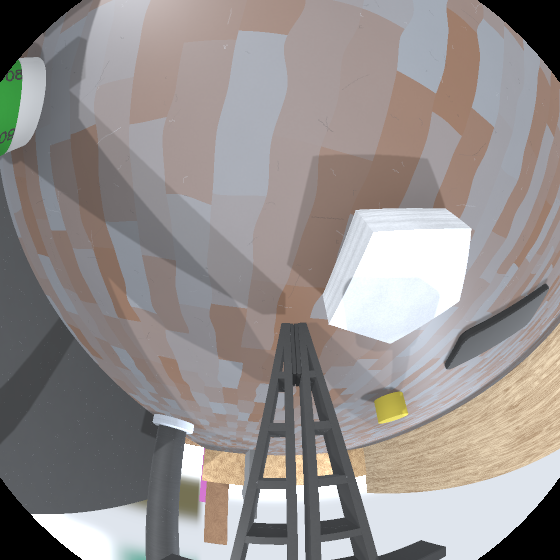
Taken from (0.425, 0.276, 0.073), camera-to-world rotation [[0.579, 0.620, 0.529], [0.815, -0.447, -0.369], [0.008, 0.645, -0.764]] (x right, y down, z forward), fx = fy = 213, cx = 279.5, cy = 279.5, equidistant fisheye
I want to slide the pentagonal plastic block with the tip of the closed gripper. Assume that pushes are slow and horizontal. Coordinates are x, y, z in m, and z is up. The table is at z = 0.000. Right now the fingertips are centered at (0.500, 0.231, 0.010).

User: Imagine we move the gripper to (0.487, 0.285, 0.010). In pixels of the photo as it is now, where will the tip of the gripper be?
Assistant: (387, 265)

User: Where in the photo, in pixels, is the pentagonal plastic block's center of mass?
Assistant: (402, 280)

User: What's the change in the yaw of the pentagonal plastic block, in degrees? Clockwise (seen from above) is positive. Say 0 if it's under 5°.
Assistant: 33
